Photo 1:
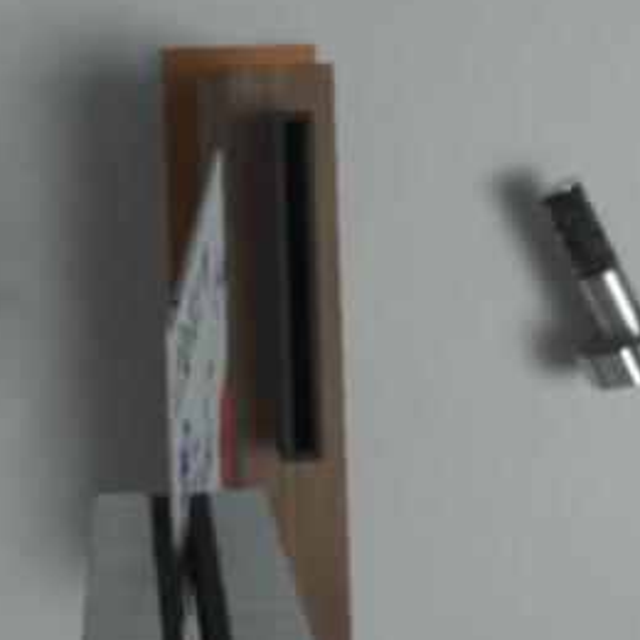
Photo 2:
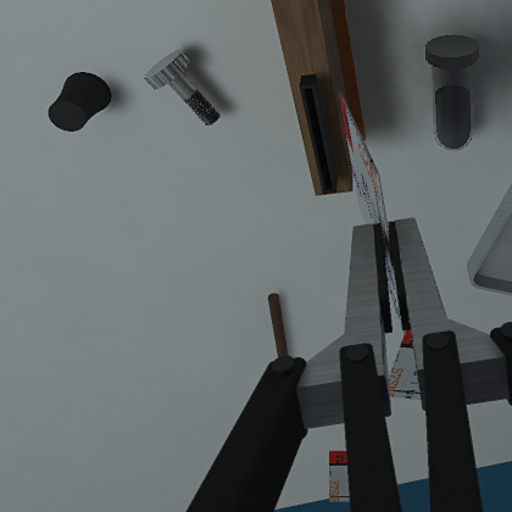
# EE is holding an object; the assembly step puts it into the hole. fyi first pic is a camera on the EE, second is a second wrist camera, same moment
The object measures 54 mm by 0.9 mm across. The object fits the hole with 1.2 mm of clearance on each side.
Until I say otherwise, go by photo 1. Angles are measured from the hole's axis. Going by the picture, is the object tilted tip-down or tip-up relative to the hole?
tip-up

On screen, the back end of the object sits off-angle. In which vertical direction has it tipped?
Down

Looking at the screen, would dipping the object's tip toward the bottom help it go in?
Yes

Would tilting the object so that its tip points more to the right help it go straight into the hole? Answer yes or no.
no

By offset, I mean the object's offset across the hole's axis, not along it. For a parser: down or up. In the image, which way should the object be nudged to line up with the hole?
up

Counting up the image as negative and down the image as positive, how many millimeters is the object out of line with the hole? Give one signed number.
+3.1 mm

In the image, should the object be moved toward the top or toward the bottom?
Top

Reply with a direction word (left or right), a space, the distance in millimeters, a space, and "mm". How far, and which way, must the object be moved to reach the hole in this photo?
right 14.5 mm

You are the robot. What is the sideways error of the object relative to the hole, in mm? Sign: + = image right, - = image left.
-14.5 mm
